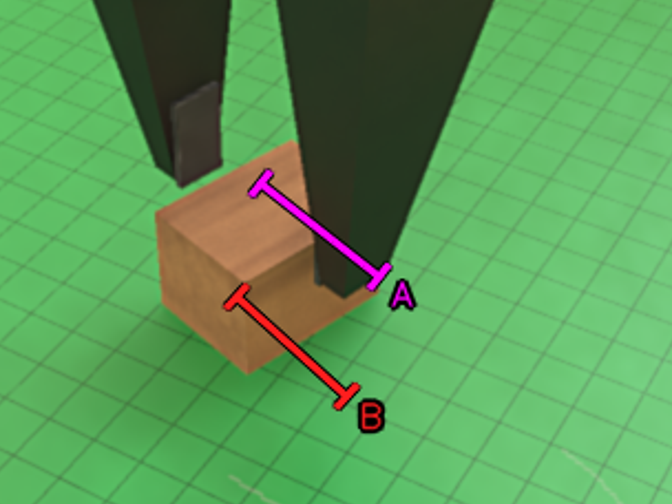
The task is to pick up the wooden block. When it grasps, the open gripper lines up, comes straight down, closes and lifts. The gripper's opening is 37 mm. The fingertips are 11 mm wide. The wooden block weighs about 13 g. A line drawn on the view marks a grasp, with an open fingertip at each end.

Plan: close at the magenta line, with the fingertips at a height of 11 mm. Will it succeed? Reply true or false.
true
